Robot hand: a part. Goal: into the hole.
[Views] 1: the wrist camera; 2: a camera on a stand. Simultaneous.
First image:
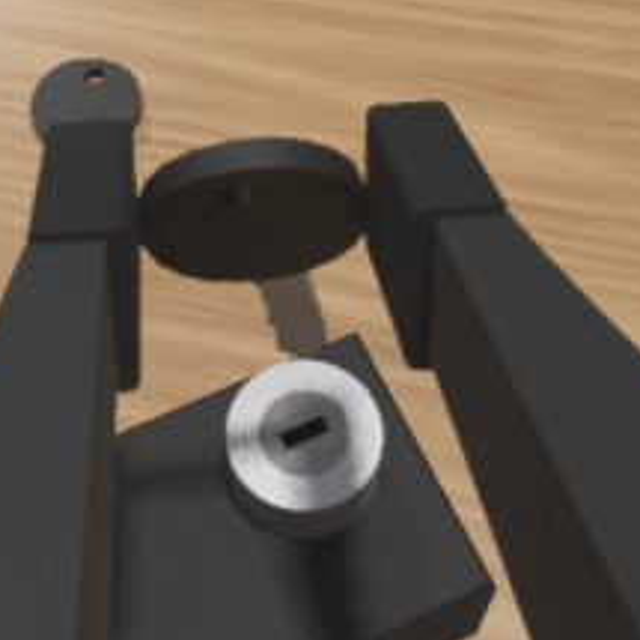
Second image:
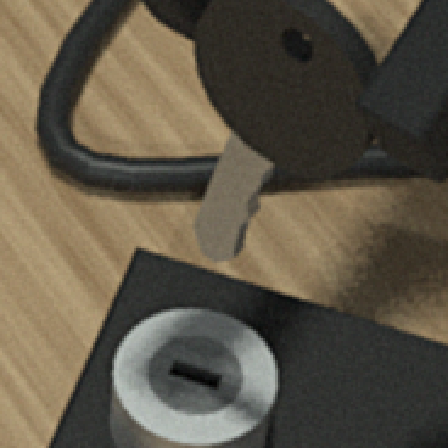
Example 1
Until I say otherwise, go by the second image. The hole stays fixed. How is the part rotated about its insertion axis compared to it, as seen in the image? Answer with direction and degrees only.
clockwise 19 degrees
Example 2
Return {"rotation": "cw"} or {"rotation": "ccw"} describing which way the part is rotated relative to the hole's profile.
{"rotation": "cw"}
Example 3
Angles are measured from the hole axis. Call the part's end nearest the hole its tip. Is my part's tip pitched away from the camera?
Yes.
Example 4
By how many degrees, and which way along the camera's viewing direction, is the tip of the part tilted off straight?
3° away from the camera
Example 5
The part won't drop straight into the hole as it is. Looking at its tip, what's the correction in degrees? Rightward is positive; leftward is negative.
+9°
